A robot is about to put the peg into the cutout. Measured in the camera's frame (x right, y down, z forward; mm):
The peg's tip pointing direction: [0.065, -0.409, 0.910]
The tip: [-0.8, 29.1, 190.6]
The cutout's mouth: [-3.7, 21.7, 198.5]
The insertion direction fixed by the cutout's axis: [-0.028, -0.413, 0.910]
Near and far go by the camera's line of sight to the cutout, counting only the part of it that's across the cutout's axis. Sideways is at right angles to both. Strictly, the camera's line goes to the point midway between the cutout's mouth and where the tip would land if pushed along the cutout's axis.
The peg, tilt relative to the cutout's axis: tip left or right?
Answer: right

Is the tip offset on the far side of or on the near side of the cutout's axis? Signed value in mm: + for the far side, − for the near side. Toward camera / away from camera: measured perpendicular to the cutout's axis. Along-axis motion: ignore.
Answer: +3.6

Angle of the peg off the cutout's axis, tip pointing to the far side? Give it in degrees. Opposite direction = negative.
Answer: +0.3

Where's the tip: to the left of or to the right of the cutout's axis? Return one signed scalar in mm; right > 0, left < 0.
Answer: +2.5
